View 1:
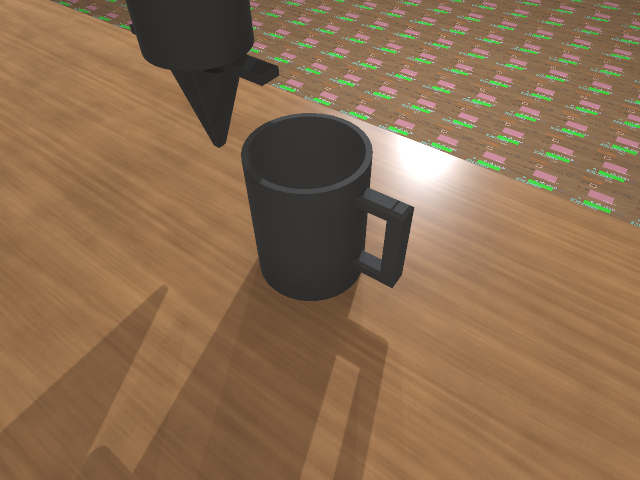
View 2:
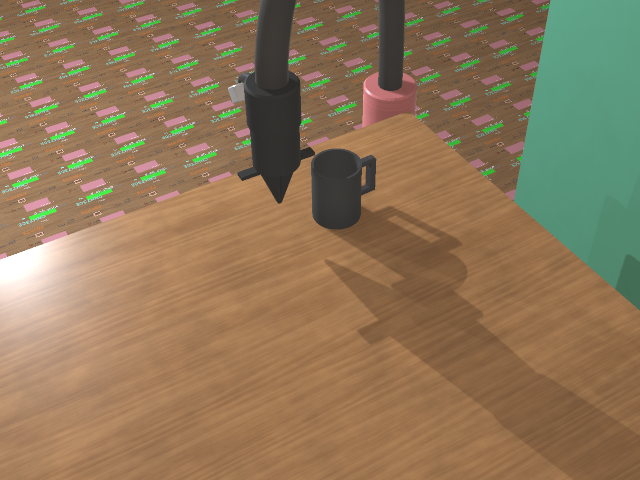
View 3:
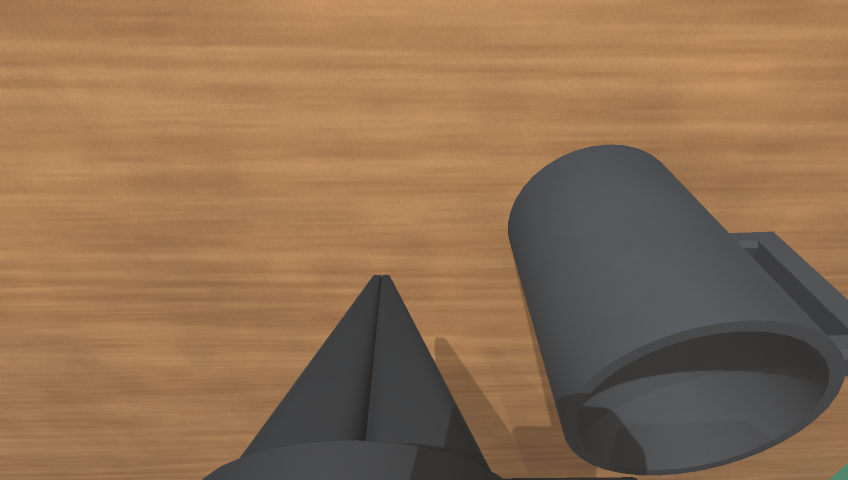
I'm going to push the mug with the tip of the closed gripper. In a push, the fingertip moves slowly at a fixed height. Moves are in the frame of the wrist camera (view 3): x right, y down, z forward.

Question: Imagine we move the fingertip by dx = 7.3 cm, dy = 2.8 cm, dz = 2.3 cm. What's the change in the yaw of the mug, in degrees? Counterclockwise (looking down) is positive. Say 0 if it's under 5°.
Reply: 35
